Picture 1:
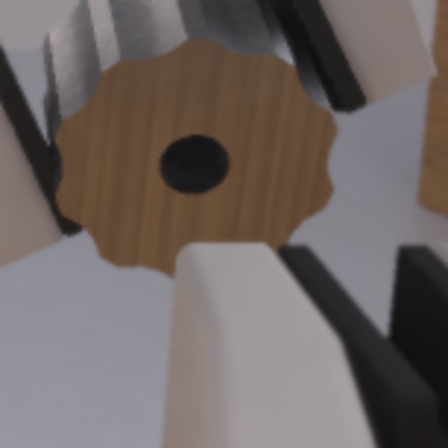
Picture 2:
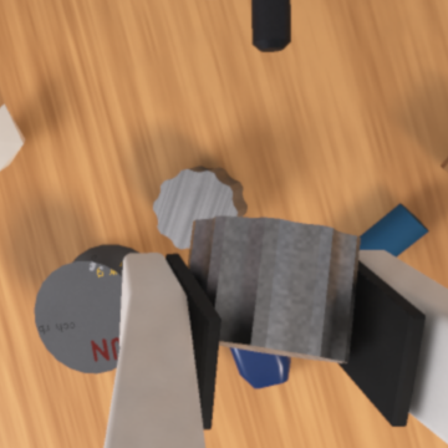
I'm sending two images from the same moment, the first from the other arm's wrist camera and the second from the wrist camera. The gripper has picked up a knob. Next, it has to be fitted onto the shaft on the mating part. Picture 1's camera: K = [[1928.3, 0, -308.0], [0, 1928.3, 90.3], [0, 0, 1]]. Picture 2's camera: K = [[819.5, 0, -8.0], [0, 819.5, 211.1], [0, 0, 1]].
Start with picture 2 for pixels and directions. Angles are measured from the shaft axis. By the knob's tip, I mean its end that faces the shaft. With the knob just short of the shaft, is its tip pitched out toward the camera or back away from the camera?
Back away from the camera

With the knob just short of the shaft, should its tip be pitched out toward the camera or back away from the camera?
Out toward the camera

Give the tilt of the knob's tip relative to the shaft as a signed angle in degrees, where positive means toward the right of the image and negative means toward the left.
+7°

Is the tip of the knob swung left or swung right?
It's swung right.
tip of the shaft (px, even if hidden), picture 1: (290, 290)
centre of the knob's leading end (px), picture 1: (194, 165)
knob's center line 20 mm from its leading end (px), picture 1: (170, 71)
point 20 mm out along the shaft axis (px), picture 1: (226, 206)
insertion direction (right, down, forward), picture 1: [0.00, 0.29, -0.96]
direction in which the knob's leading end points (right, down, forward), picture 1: [-0.10, 0.47, -0.88]
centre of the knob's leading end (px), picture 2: (274, 232)
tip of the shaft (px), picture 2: (271, 50)
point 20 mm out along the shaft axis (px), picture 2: (273, 165)
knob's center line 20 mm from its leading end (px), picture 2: (261, 348)
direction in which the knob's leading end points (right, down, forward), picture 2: [0.16, -0.98, 0.15]
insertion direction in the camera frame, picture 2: [-0.01, -1.00, 0.01]
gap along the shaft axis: 31.8 mm
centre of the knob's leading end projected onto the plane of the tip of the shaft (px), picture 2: (271, 50)
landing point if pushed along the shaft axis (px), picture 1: (290, 289)
